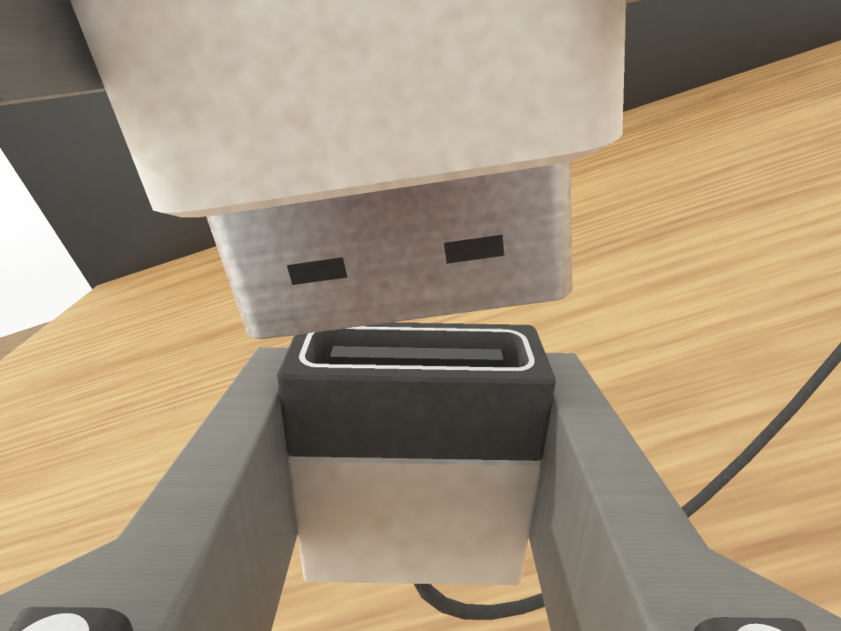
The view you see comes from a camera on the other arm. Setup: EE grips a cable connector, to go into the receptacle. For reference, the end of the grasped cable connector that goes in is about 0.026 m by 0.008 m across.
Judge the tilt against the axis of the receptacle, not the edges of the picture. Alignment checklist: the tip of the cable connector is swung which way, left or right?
right
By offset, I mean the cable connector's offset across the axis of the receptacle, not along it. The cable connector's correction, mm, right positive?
1.0 mm
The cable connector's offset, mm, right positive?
-1.0 mm
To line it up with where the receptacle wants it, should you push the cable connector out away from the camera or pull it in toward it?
Push out
